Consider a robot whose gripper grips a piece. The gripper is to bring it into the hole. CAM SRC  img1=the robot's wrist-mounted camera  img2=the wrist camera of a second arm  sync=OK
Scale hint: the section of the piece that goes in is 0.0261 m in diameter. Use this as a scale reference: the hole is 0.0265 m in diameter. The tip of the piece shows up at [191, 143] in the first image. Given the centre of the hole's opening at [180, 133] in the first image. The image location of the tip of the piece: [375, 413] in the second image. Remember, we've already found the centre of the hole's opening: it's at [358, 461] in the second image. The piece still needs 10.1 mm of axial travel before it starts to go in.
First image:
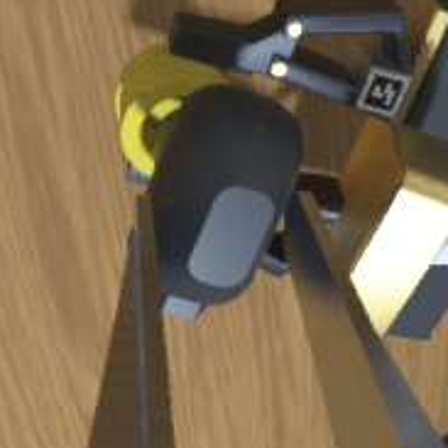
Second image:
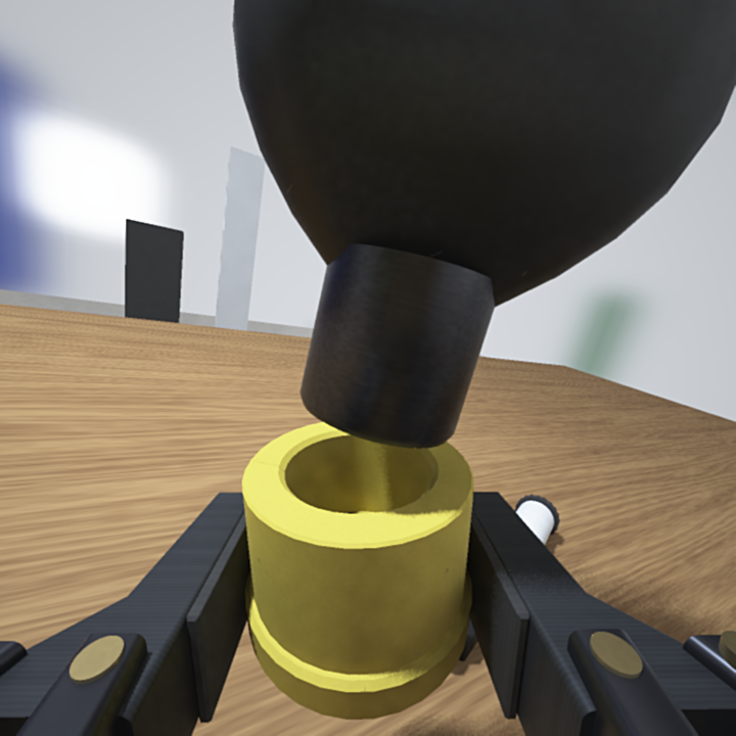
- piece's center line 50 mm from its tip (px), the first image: [215, 200]
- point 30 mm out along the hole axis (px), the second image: [358, 291]
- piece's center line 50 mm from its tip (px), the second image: [464, 78]
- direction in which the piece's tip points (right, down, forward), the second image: [-0.24, 0.95, 0.20]
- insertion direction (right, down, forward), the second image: [0.00, 0.97, 0.26]
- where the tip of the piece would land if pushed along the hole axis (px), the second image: [375, 466]
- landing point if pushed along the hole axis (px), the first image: [187, 127]

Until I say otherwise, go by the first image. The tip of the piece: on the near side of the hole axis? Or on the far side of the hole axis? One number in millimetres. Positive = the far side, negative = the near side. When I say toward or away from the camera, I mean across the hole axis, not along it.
-2

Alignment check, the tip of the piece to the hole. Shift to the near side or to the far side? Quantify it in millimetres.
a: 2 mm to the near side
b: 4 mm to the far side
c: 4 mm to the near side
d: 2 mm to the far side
d

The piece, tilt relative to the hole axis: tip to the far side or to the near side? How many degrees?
far side, 14 degrees

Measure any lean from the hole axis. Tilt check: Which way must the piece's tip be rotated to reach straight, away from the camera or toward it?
The tip must be rotated 14° toward the camera.

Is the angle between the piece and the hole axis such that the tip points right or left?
left

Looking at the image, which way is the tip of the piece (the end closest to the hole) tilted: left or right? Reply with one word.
left

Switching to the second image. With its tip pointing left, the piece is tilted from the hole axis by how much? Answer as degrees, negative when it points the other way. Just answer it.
14

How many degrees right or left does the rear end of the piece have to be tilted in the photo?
14° left.

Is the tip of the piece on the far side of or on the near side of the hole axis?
near side

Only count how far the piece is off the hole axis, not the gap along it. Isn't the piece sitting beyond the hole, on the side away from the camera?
No

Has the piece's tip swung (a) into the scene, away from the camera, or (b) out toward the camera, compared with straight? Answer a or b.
b
